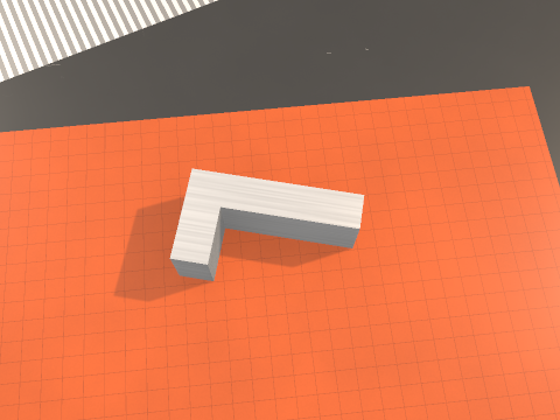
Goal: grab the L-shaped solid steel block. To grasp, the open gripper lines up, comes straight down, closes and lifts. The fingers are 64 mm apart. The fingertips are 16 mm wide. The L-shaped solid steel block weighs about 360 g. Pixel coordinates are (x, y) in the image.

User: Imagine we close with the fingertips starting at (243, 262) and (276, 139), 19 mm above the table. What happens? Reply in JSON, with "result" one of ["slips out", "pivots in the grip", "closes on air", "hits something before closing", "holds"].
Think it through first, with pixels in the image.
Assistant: Way in: clear.
The fingers overlap it by 7 mm from their tips.
Width at the pads: 16 mm
Once gripped, the pads press on it head-on.
Weight: about 360 g
Center of mass: (255, 217), 5 mm horizontally from the middle of where it's gripped
The pads can hold that.
Answer: {"result": "holds"}
